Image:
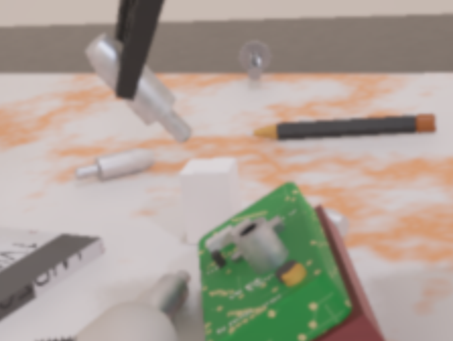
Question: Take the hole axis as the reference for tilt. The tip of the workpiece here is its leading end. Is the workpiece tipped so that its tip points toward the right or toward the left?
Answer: Its tip points toward the right.

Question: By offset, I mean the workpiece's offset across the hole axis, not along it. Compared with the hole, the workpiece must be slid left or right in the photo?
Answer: Left

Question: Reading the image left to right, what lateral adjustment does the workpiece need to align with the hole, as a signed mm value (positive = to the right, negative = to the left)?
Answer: -1.0 mm

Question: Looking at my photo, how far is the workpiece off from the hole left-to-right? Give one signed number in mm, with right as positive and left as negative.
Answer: +1.0 mm

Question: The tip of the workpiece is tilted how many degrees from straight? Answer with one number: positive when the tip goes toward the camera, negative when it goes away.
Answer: -5.4°
